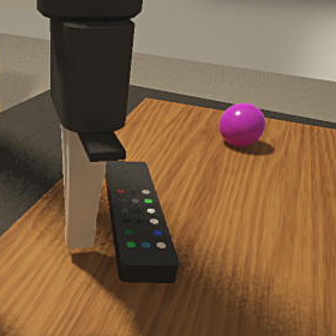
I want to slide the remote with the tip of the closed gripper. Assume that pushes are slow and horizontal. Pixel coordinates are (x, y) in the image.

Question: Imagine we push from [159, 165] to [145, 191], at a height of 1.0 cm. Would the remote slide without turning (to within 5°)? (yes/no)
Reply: no
